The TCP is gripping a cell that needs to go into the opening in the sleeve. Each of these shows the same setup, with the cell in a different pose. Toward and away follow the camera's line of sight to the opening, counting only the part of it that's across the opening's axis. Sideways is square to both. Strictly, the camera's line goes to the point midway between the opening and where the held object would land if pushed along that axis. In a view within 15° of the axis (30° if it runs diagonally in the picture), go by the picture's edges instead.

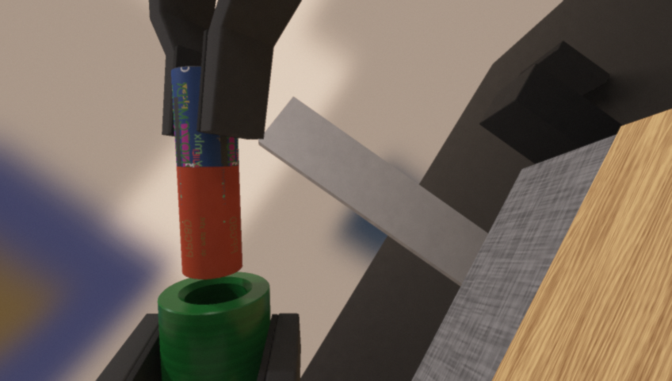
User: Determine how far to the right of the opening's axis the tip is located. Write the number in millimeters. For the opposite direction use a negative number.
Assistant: -0.8
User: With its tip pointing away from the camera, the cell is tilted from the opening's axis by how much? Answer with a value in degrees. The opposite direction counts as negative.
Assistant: +1
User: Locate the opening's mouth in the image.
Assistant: (216, 289)

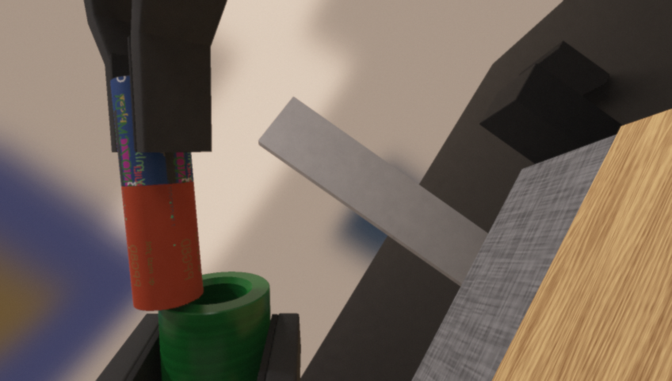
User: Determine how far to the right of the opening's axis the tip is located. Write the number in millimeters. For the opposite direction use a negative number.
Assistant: -15.0
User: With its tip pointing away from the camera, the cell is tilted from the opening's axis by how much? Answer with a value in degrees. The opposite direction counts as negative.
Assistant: -3
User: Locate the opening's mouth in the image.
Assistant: (216, 289)

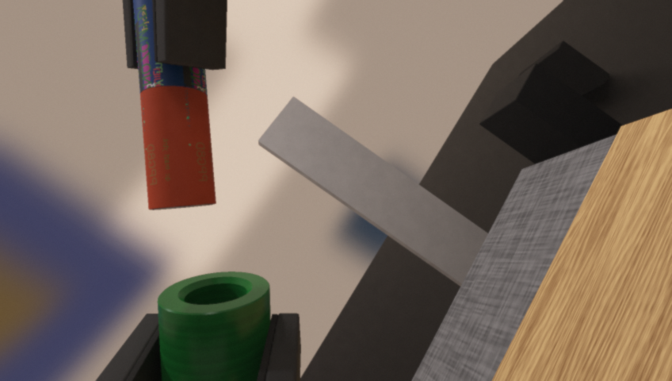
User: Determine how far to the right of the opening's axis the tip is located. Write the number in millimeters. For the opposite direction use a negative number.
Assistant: -9.5
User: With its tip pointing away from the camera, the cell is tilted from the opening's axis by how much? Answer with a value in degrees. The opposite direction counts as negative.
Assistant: -9
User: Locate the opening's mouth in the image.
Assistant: (216, 289)

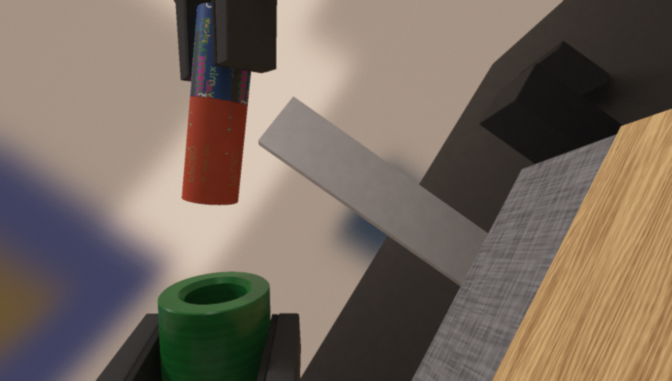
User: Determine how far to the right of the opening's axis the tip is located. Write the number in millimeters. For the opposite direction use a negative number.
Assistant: -0.8
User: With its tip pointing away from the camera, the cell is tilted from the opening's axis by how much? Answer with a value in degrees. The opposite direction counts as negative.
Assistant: +3
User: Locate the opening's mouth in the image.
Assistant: (216, 289)

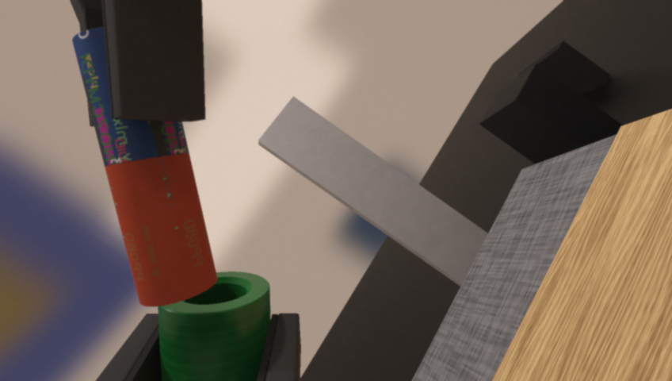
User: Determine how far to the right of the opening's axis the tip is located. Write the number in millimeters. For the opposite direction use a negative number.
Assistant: -10.8
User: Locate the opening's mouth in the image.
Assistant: (216, 289)

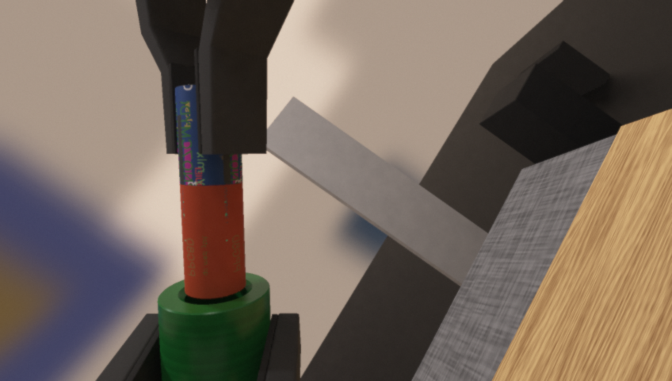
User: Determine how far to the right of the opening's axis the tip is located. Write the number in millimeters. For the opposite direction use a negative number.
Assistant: 0.0
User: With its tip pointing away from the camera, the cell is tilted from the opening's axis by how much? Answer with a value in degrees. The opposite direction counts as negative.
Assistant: 0
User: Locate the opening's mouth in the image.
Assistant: (216, 289)
